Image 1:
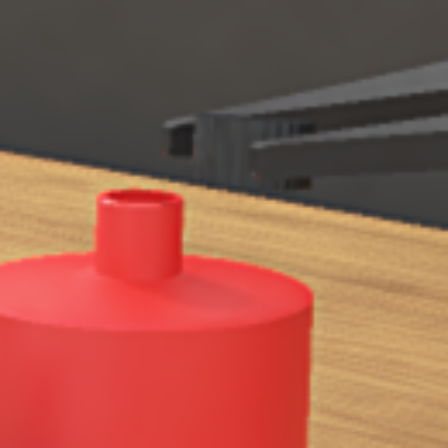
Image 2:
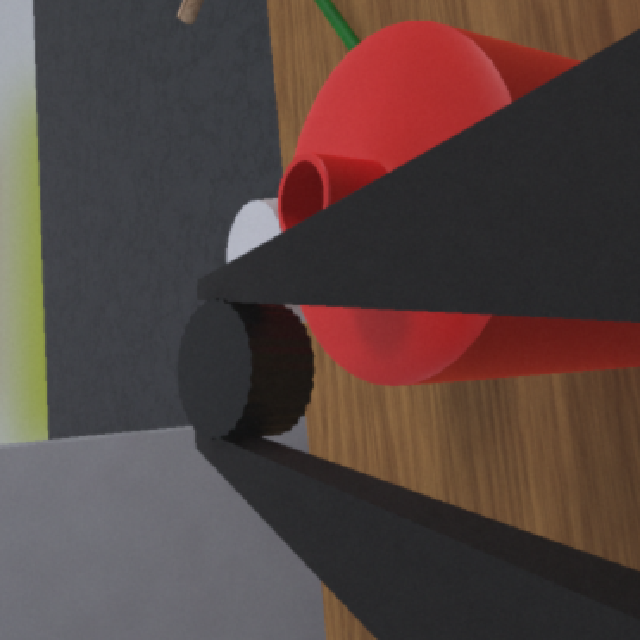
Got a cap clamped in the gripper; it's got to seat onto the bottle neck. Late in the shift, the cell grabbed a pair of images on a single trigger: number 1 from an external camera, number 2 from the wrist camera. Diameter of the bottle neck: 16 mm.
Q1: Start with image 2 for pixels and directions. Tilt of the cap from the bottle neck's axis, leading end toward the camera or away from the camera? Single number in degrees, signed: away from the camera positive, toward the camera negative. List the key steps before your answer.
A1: If it were straight, the cap would be seen about 59° from end-on
It's seen about 53° from end-on
Its rear end leans 59 - 53 = 6° toward the camera, so its leading end points away from the camera
Answer: 6

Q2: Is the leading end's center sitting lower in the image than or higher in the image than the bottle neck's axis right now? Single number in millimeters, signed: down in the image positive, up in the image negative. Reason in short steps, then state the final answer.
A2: Leading end at (272, 368), bottle neck at (301, 199)
Gap along the axis ≈ 6.4 mm
Pushed straight on, it lands at (305, 367)
Its miss has a component of 166.9 px down in the image
Scale that way ≈ 5.98 px/mm
Offset = 166.9 / 5.98 = 27.9 mm
Answer: 27.9

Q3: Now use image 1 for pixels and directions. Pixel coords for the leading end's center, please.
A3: (250, 184)

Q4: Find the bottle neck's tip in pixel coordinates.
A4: (140, 196)

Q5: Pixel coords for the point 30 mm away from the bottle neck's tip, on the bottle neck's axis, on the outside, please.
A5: (146, 31)

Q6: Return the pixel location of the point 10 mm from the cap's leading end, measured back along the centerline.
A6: (254, 127)

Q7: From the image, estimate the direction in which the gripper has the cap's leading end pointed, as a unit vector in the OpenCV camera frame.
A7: [-0.07, 0.99, -0.11]

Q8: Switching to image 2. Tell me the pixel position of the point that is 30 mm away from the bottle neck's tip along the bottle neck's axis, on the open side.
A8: (130, 185)

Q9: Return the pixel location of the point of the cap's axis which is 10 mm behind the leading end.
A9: (220, 368)

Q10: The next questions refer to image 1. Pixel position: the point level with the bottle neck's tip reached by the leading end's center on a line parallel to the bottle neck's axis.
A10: (249, 221)
